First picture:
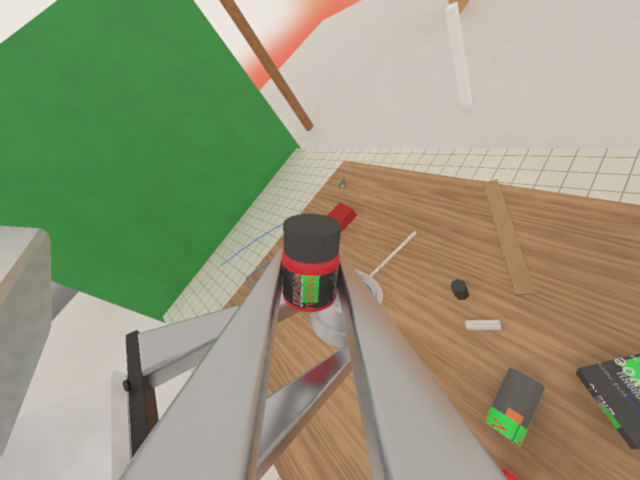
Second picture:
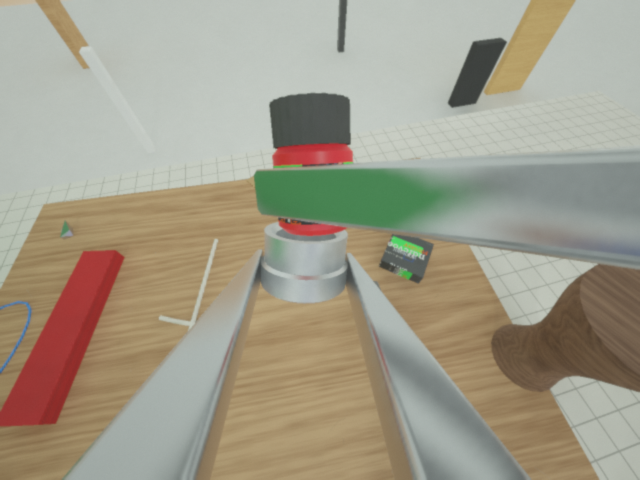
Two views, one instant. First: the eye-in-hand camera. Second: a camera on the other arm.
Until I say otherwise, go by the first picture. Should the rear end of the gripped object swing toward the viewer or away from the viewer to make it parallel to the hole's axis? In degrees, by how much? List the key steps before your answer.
If it were straight, the gripped object would be seen about 45° from end-on
It's seen about 51° from end-on
Its rear end leans 51 - 45 = 6° away from the viewer, so its leading end points toward the viewer
So: Toward, 6°
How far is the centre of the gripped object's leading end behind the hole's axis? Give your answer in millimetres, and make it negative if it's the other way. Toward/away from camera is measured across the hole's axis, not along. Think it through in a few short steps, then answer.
The first picture: leading end at (309, 297), hole at (349, 289)
The second picture: leading end at (316, 227), hole at (306, 230)
Let g be the gap along the axis, d the offset away from the first picture's camera, and s the offset to the right in the first picture
s ≈ -19.2 mm
In the first picture it looks -7.7 mm out along the axis: 0.74 g + 0.67 d + 0.06 s = -7.7
In the second picture it looks 3.3 mm across the axis (right is positive): -0.77 d + 0.63 s = 3.3
Solving: g = 9.3 mm, d = -20.0 mm
So: -20.0
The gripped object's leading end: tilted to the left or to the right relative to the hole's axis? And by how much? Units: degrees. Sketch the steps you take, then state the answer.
Leading end at (309, 297)
30 mm back along its center line: (311, 239)
If it were straight, that would be at (314, 244)
The difference has a component of 3.6 px to the left
At about 2.43 px/mm, that's 3.6 / 2.43 = 1.5 mm
Its rear end leans asin(1.5 / 30) = 3° that way, so its leading end points to the right
So: Right, 3°
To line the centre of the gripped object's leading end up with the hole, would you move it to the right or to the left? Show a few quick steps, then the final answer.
Leading end at (309, 297), hole at (349, 289)
Gap along the axis ≈ 9.2 mm
Pushed straight in, it lands at (308, 310)
Its miss has a component of 37.5 px to the left
Scale that way ≈ 1.95 px/mm
Offset = 37.5 / 1.95 = 19.2 mm
So: Right
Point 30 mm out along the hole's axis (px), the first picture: (358, 243)
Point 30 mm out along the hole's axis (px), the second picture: (310, 159)
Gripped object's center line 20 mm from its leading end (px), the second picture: (313, 164)
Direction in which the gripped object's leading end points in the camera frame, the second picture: [0.05, 0.96, 0.28]
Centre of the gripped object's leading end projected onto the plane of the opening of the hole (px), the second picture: (314, 253)
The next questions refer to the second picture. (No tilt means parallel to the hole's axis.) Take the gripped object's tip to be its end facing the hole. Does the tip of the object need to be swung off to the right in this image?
No.
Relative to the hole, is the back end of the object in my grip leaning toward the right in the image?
No
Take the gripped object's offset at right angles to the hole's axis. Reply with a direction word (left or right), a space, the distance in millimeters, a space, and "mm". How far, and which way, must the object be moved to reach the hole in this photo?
left 3.8 mm
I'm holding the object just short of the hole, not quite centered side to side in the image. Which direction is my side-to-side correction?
Leftward.
